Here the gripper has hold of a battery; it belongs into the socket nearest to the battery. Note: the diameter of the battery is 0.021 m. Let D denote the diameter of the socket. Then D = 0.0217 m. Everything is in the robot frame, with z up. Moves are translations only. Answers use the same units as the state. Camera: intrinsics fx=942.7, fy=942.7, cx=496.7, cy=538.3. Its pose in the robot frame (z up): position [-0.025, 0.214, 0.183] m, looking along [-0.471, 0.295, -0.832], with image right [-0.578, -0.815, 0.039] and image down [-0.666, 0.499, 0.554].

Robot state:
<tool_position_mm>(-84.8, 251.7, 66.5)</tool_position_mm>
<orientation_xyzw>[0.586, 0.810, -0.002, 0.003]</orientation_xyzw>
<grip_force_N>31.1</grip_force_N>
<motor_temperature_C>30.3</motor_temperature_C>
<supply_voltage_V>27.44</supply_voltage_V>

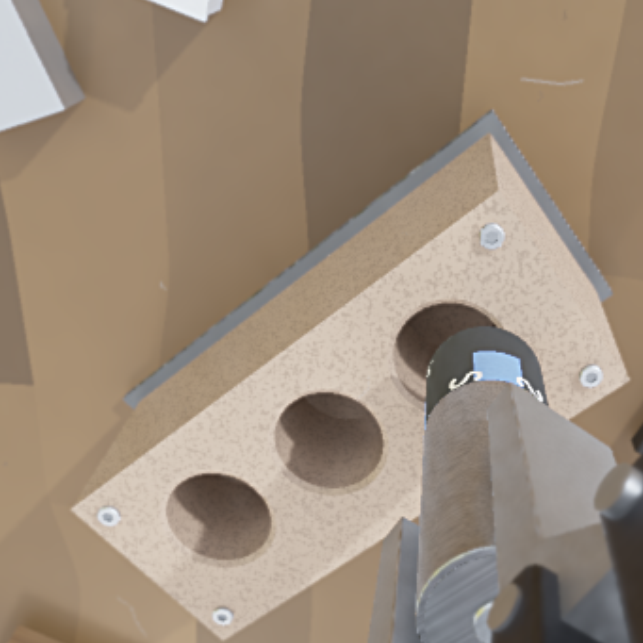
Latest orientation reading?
[0.586, 0.810, -0.002, 0.003]
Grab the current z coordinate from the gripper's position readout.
66.5 mm
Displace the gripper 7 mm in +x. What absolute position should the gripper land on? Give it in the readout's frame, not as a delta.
(-77.8, 251.7, 66.5)
